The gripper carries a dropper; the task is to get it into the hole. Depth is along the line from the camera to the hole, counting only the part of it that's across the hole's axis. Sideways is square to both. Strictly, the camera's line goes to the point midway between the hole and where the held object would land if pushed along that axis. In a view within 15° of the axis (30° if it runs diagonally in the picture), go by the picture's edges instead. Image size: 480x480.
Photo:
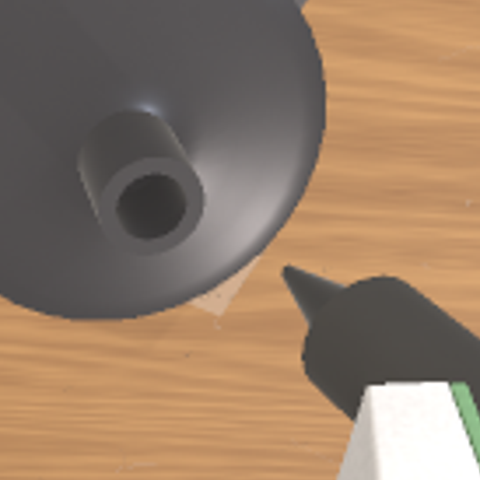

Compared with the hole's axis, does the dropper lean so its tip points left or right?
left
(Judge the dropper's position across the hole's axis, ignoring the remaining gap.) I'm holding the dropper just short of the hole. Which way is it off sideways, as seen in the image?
Right.
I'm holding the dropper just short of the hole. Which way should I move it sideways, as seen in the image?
Left.
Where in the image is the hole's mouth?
[151, 207]
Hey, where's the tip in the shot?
[287, 271]
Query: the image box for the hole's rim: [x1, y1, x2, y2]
[116, 174, 186, 239]
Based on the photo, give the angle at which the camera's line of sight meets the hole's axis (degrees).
28°
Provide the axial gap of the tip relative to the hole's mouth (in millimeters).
21.9 mm
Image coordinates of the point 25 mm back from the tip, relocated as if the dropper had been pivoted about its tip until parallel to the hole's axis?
[353, 381]
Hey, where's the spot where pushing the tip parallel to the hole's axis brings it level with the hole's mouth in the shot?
[241, 195]
